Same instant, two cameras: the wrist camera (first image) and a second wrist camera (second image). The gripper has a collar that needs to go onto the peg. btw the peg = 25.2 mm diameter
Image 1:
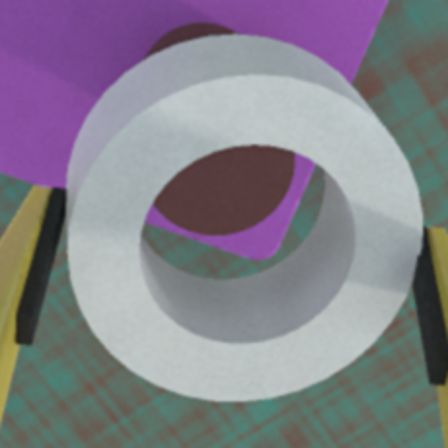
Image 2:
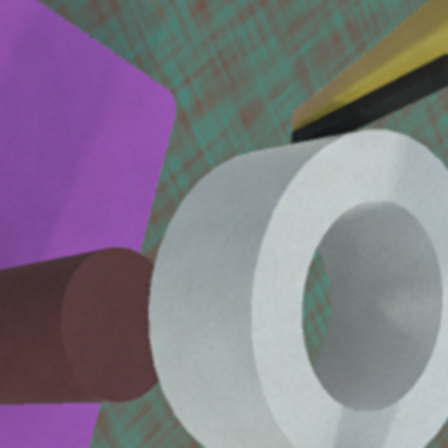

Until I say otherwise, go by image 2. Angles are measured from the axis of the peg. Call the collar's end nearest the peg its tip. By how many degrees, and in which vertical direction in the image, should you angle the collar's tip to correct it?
4° down

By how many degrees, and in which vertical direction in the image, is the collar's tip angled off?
4° up

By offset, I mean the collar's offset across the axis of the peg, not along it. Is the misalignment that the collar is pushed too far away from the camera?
Yes

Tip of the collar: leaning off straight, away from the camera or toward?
Away

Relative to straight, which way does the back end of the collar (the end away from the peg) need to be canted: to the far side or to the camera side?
Far side
